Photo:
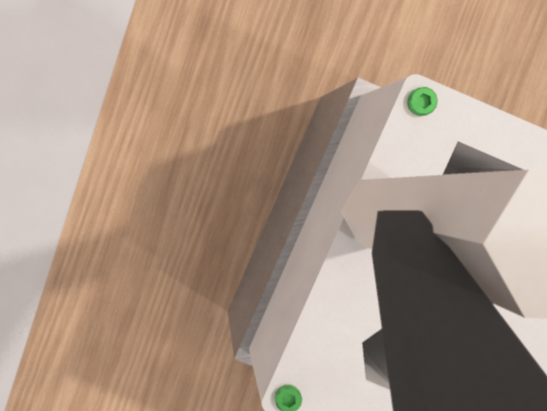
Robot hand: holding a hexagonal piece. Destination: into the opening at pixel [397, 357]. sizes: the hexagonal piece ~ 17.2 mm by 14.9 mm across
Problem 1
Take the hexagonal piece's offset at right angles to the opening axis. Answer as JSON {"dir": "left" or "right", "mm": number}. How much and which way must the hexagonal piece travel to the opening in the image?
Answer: {"dir": "right", "mm": 6}

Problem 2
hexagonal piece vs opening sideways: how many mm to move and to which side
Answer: 6 mm, right

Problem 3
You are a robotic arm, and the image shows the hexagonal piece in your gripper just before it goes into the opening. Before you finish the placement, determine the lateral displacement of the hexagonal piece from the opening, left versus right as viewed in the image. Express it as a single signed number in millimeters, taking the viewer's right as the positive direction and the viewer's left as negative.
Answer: -6 mm

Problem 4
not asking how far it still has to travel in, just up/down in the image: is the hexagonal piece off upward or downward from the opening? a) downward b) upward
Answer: b

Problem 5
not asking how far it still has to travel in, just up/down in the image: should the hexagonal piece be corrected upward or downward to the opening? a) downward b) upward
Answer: a

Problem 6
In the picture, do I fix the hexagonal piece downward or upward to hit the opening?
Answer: Fix it downward in the picture.

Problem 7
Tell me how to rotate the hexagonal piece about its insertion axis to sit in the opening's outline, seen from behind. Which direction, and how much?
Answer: Clockwise, 23 degrees

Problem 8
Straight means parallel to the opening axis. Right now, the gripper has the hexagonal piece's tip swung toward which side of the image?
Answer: Right

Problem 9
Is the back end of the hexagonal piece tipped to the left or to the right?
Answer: left

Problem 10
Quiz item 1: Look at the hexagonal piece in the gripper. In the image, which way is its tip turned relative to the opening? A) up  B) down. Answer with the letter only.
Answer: B

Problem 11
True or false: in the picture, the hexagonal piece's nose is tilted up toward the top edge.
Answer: False

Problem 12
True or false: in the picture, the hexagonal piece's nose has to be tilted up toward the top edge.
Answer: True
